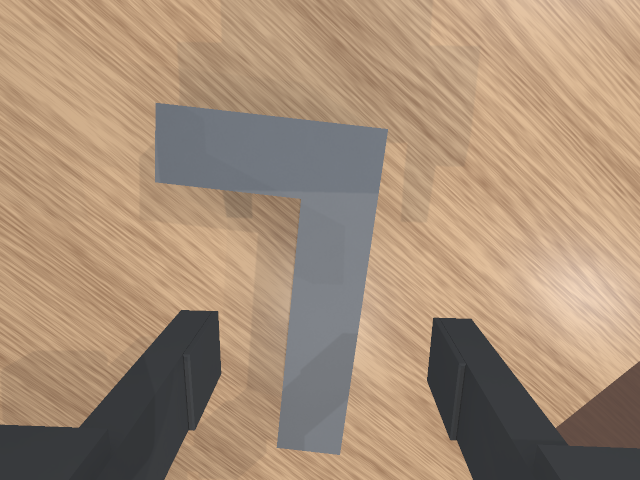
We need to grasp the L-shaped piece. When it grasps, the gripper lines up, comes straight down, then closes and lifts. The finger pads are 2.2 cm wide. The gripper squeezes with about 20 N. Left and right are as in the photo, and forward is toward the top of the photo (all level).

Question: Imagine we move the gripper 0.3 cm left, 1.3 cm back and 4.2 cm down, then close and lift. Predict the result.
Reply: It's held firmly, and lifts cleanly.

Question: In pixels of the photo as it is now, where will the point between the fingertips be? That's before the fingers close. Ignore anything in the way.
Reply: (317, 323)

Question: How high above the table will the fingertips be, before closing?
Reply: 3.0 cm
